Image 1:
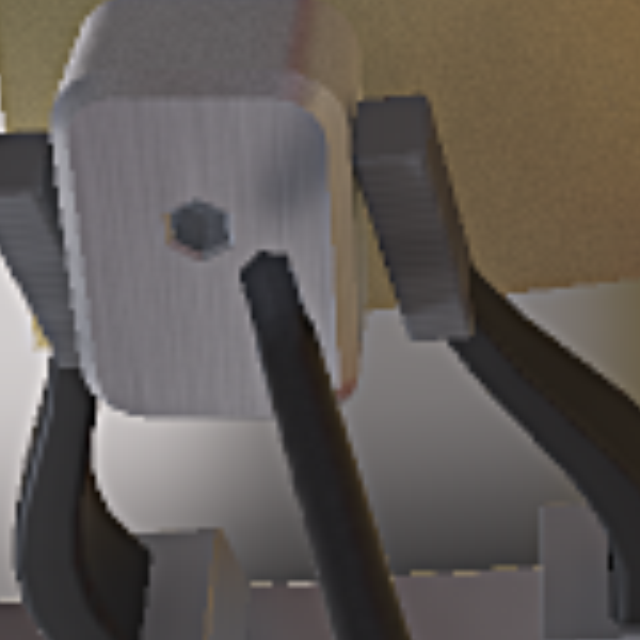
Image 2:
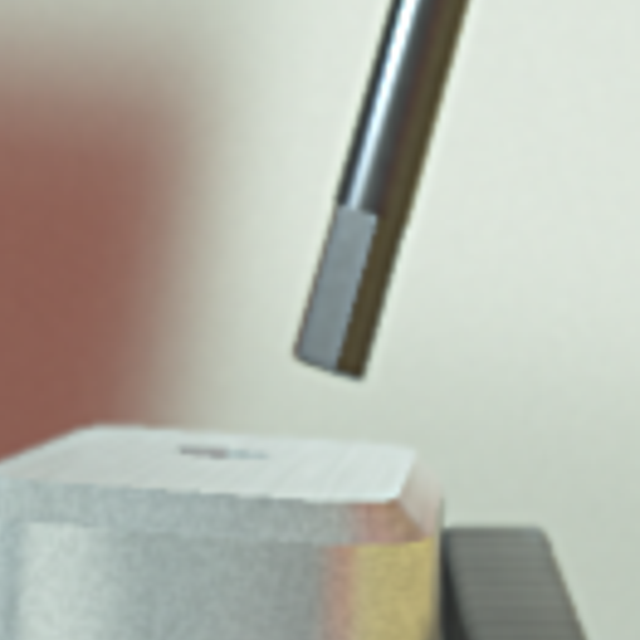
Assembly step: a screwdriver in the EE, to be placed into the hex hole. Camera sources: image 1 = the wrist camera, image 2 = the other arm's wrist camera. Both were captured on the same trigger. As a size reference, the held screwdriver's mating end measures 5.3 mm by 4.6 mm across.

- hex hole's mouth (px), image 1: (198, 230)
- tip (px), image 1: (266, 271)
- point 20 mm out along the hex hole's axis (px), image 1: (166, 369)
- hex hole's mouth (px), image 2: (220, 453)
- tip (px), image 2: (326, 370)
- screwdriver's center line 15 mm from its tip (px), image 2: (391, 139)
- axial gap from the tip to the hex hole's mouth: 5.3 mm
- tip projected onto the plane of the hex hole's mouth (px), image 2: (324, 461)
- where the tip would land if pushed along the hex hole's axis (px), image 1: (272, 237)

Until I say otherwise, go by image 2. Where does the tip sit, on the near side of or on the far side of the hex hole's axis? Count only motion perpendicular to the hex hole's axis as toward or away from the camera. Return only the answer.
near side

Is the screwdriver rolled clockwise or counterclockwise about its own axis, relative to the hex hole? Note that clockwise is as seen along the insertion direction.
counterclockwise

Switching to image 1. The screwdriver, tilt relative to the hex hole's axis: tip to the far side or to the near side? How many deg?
far side, 4°

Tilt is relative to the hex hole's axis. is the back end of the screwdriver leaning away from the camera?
no
